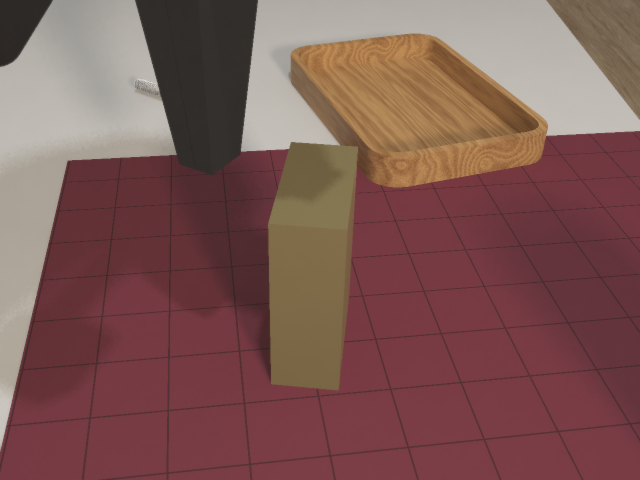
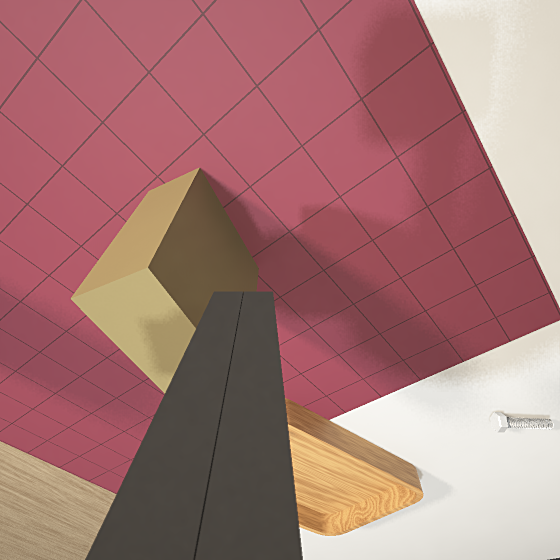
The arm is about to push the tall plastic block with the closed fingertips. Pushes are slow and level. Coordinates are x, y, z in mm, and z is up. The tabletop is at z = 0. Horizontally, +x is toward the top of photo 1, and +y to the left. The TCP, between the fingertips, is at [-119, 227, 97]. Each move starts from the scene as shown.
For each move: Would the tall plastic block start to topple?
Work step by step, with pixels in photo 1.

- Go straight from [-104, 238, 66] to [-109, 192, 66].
Center of mass: [314, 265]
Path: [192, 208] to [303, 217]
The push is 66 mm up, and the edge of the base is 14 mm past the center of mass.
Tipping takes table friction over about 0.2, and most tables have more.
Answer: Yes

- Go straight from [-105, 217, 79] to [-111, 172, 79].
Center of mass: [314, 265]
Path: [241, 184] to [355, 194]
The push is 79 mm up, and the edge of the base is 15 mm past the center of mass.
Tipping takes table friction over about 0.2, and most tables have more.
Answer: Yes

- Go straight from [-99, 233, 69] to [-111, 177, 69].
Center of mass: [314, 265]
Path: [206, 195] to [340, 215]
The push is 69 mm up, and the edge of the base is 15 mm past the center of mass.
Tipping takes table friction over about 0.2, and most tables have more.
Answer: Yes

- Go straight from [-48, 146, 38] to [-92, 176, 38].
Center of mass: [314, 265]
Path: [398, 196] to [339, 248]
The push is 38 mm up, and the edge of the base is 34 mm past the center of mass.
Tipping takes table friction over about 0.9, and most tables have less.
Answer: No
